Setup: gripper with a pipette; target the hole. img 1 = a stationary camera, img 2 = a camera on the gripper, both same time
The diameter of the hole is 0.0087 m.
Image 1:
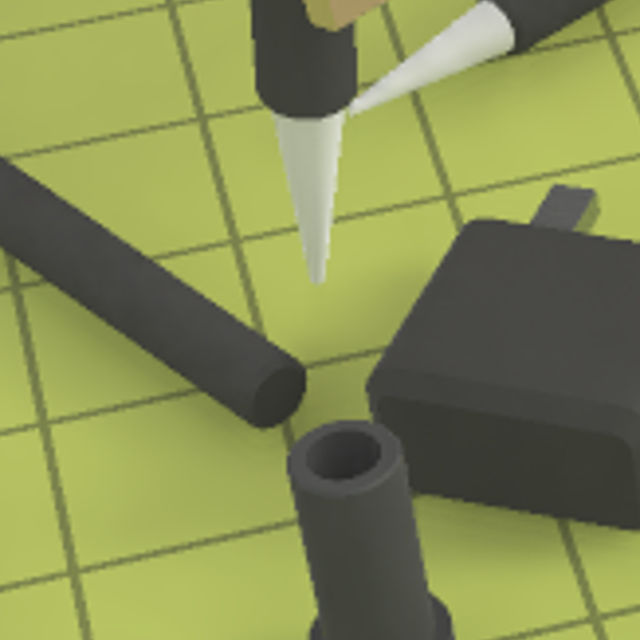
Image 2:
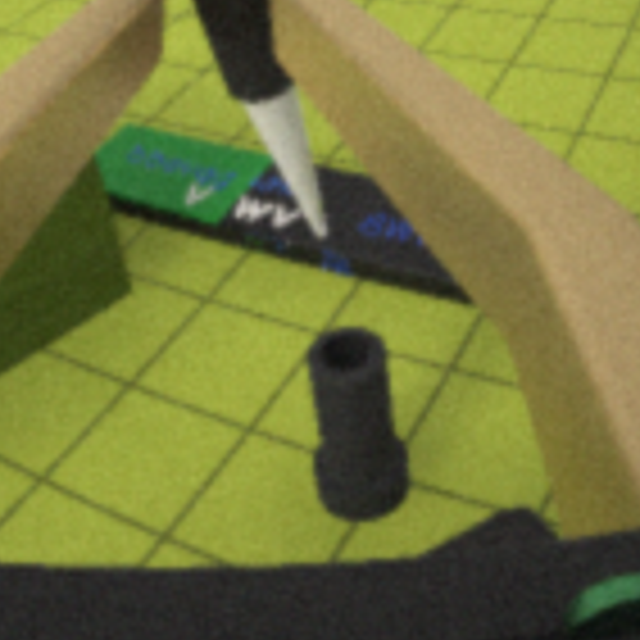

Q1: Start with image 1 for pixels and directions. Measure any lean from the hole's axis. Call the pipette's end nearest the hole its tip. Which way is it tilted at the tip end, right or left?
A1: left
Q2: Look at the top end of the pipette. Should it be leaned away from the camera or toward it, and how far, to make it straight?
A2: Away from the camera, 8 degrees
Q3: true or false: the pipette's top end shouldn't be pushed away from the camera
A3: false
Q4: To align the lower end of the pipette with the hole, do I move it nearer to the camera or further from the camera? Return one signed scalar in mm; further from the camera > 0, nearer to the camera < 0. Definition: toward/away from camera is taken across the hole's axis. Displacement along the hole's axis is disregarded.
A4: 0.7
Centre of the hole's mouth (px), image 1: [343, 454]
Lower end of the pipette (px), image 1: [317, 278]
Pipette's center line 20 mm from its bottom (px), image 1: [310, 144]
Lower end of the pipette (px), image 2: [322, 233]
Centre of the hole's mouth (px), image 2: [346, 352]
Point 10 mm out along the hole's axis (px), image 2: [340, 308]
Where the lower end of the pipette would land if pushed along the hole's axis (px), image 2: [339, 355]
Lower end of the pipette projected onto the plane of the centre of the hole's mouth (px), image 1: [353, 457]
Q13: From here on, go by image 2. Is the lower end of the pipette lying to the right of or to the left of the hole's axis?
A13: Left
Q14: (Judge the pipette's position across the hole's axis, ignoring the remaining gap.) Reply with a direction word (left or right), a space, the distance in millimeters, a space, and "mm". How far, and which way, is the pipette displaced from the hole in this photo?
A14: left 1.2 mm
